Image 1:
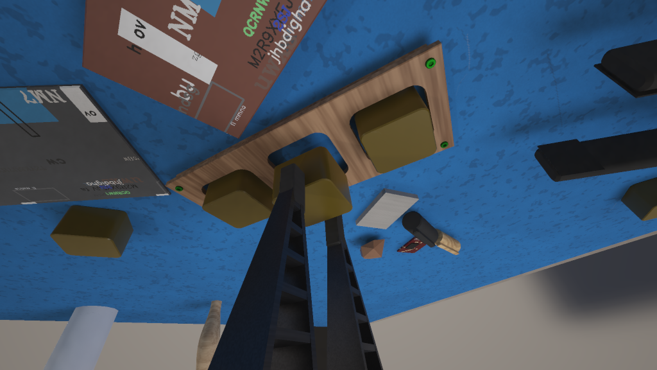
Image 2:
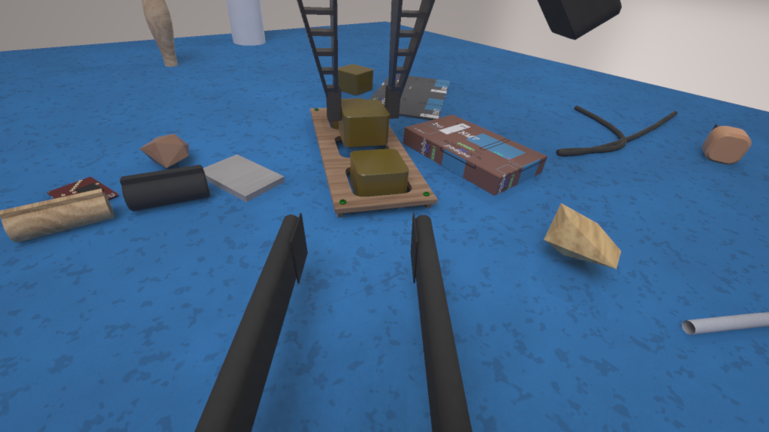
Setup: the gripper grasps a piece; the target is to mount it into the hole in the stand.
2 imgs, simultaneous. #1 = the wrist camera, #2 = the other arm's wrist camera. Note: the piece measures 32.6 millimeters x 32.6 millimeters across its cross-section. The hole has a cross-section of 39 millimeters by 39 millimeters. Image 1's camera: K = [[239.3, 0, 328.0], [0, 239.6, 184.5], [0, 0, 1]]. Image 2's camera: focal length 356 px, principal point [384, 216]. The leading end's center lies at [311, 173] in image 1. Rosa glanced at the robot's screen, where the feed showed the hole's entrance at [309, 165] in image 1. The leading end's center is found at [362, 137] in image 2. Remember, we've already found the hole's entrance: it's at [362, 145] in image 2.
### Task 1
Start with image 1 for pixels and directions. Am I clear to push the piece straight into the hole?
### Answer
Yes. It's lined up and straight, so push it straight in.
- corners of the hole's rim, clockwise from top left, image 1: [261, 157], [322, 128], [352, 171], [299, 193]
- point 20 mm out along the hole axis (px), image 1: [310, 191]
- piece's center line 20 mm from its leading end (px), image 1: [313, 201]
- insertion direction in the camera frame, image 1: [-0.09, -0.77, 0.63]
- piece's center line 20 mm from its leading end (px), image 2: [363, 111]
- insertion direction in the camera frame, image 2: [-0.06, 0.80, 0.59]
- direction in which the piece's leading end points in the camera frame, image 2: [-0.06, 0.80, 0.60]
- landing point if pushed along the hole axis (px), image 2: [362, 145]
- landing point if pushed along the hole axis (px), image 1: [311, 164]
